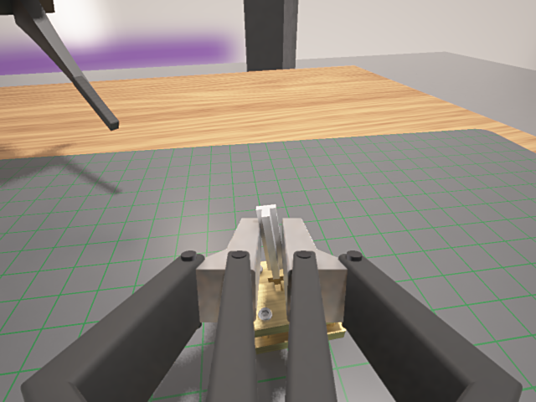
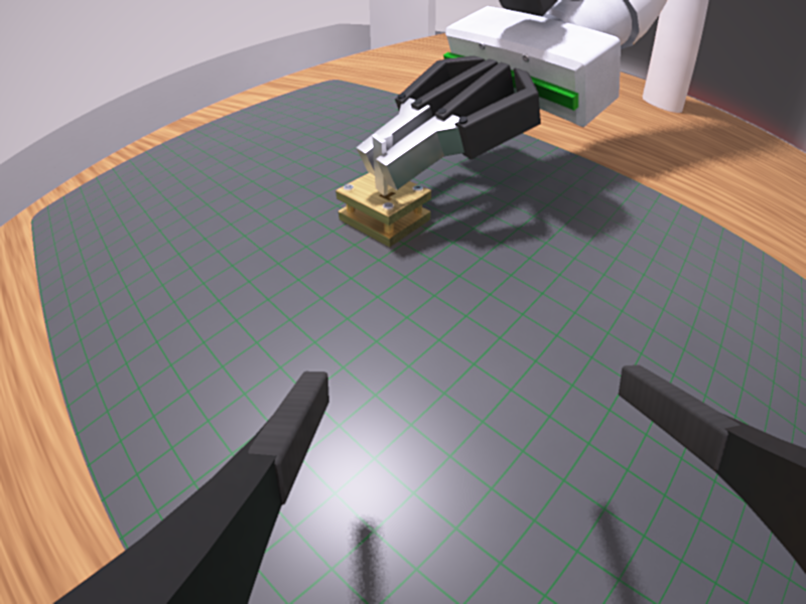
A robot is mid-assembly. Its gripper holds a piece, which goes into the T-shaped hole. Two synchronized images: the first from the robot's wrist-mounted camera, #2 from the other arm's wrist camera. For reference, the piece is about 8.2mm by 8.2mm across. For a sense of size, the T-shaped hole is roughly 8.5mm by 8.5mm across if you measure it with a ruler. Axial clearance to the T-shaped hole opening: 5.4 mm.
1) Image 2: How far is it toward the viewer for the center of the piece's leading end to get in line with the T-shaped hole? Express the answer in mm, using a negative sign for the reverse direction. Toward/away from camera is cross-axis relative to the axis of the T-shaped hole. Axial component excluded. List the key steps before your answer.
Image 2: tip at x=385, y=189, T-shaped hole at x=388, y=195
Image 1: tip at x=276, y=272, T-shaped hole at x=277, y=283
Let g be the gap along the axis, d the offset away from image 2's camera, and s the offset to the right in image 2
s ≈ -1.6 mm
In image 2 it looks 3.6 mm out along the axis: 0.85 g + 0.52 d = 3.6
In image 1 it looks -0.8 mm across the axis (right is positive): 0.84 d - 0.54 s = -0.8
Solving: g = 5.4 mm, d = -2.0 mm
So: -2.0

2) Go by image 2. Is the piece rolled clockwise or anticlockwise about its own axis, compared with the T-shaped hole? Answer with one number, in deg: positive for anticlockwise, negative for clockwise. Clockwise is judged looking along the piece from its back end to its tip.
-11

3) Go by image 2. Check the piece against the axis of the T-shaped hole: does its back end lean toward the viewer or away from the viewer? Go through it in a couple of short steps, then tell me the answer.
If it were straight, the piece would be seen about 60° from end-on
It's seen about 50° from end-on
Its back end leans 60 - 50 = 10° toward the viewer, so its tip points away from the viewer
So: Toward
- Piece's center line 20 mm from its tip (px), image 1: x=270, y=239
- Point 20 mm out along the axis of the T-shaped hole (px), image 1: x=278, y=254
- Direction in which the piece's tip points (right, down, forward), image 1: [0.13, 0.85, 0.51]
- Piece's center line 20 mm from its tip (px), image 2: x=384, y=159
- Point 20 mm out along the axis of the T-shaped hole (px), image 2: x=387, y=163
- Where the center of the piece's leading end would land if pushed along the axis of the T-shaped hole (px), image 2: x=386, y=197
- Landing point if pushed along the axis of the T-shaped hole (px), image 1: x=276, y=279
